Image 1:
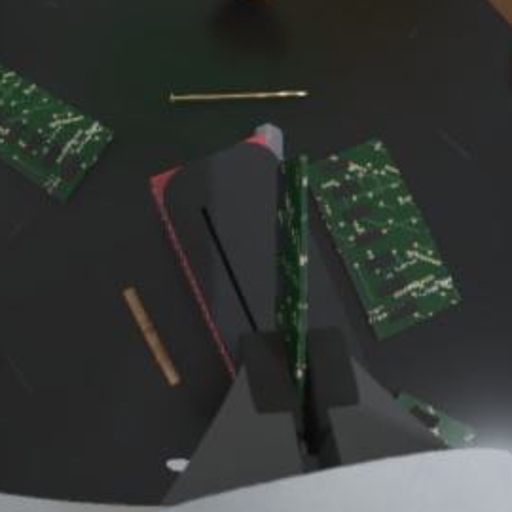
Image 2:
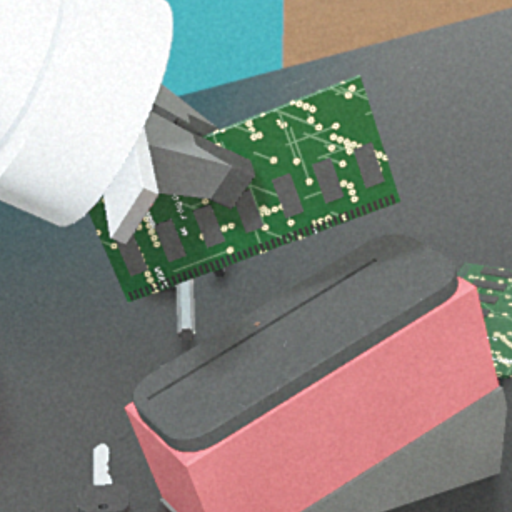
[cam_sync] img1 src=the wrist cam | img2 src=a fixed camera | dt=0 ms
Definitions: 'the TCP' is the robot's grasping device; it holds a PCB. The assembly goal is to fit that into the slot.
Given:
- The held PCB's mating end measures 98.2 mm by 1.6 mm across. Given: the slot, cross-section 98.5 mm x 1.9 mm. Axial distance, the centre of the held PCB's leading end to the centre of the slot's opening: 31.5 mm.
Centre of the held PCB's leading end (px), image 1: [277, 327]
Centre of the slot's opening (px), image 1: [256, 332]
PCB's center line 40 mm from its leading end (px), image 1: [295, 364]
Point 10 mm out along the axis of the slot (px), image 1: [261, 337]
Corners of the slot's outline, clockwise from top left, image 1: [202, 214], [207, 212], [306, 436], [301, 438]
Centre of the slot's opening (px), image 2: [262, 328]
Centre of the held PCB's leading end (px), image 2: [261, 252]
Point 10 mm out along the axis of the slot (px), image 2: [255, 306]
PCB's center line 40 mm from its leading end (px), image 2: [223, 152]
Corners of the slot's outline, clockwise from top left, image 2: [151, 394], [369, 261], [372, 263], [154, 396]
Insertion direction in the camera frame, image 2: [0.36, 0.73, 0.58]
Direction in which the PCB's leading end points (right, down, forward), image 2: [0.40, 0.77, 0.49]
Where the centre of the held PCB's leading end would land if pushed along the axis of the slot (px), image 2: [284, 323]
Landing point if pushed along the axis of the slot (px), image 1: [258, 311]

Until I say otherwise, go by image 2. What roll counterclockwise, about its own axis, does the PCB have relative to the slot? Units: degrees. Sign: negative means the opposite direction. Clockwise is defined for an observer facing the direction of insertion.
-23.3

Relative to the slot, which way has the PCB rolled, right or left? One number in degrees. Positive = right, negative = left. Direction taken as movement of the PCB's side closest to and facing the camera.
-23.3

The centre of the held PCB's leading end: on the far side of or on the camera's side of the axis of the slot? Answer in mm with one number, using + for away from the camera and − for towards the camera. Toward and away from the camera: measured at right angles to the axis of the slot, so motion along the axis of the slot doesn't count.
-0.9

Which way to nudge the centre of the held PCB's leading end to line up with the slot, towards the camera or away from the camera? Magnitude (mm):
Away, 0.9 mm

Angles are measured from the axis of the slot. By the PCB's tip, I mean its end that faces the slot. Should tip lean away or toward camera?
away

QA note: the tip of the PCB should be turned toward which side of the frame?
Left

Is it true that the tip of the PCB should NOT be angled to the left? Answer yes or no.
no

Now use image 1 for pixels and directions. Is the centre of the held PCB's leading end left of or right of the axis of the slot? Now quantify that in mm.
Right, 0.8 mm

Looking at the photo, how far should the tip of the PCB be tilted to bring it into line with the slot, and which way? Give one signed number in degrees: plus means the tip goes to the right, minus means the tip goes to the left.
-5.9°

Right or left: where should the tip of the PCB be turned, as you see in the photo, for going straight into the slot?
left
